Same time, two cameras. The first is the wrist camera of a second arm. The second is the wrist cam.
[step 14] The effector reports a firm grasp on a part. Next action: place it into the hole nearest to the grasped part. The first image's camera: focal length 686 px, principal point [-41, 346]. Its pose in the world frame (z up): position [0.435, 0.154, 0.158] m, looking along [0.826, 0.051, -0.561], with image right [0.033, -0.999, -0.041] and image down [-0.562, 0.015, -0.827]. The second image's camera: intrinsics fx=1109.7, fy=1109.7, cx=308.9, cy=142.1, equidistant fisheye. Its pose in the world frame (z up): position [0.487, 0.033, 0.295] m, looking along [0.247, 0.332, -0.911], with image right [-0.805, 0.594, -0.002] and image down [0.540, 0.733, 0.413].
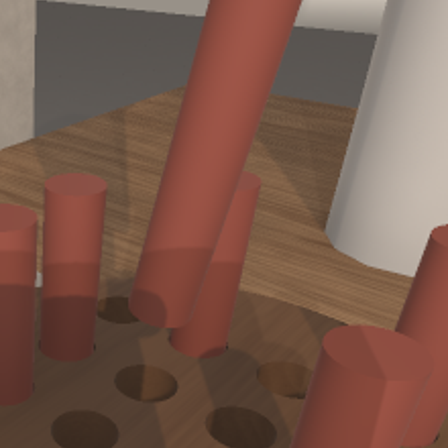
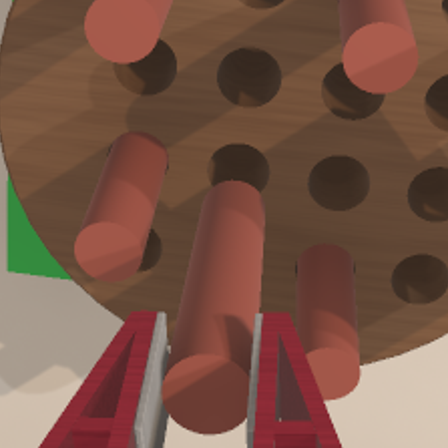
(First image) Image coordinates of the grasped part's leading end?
[159, 308]
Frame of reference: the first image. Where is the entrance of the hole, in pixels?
[145, 382]
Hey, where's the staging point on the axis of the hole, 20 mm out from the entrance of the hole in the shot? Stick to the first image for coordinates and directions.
[155, 313]
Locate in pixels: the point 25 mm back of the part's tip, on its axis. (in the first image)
[190, 210]
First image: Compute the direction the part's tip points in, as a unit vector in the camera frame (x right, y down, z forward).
[-0.06, 0.76, 0.64]
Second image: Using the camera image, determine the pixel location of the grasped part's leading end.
[233, 210]
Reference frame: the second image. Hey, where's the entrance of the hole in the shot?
[238, 171]
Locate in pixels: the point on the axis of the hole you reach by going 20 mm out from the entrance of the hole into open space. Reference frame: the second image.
[233, 210]
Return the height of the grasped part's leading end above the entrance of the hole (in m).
0.0216 m
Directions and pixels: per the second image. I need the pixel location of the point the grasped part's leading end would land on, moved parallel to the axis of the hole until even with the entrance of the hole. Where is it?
[239, 168]
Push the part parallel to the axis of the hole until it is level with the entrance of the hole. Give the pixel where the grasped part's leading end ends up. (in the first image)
[148, 384]
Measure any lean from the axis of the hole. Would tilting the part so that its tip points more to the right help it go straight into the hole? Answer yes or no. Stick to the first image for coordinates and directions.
yes
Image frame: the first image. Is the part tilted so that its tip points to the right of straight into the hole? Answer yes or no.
no
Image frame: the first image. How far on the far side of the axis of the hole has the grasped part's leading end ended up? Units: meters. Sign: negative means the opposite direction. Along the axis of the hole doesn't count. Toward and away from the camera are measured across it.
-0.0005
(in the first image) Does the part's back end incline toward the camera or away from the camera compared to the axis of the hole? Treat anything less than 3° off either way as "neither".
toward
